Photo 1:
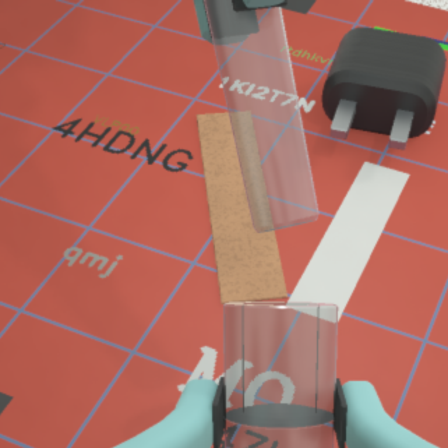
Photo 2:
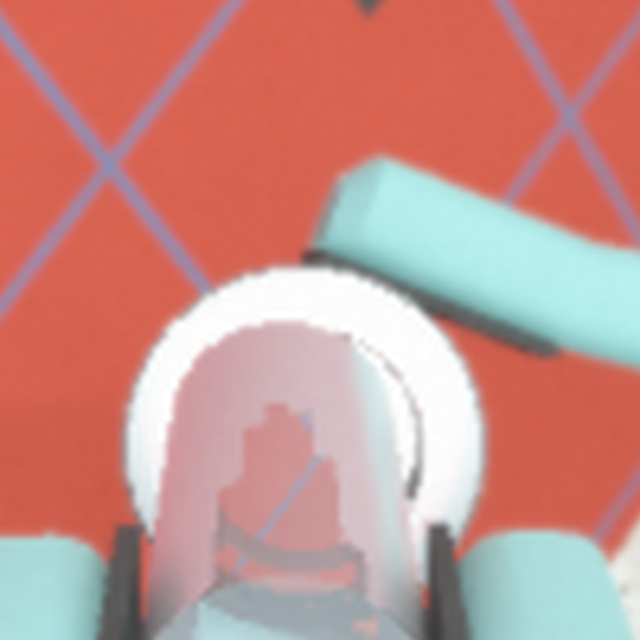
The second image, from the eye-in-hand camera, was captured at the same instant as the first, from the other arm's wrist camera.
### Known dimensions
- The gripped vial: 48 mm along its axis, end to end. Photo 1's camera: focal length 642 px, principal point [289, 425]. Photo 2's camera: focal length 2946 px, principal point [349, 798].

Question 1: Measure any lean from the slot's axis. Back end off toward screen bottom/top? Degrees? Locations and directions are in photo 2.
Toward screen bottom, 13.8°

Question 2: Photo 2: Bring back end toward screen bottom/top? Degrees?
Toward screen top, 13.8°

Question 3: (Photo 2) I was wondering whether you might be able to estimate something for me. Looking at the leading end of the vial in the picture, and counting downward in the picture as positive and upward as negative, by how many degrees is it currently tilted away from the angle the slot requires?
-13.8°

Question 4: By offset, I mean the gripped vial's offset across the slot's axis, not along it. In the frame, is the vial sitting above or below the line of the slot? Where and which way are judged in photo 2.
Above

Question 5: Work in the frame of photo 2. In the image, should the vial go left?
No

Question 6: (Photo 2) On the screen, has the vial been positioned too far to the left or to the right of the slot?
It has been positioned too far to the left.

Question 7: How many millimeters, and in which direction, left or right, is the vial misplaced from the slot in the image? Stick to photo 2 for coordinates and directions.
1.2 mm, left
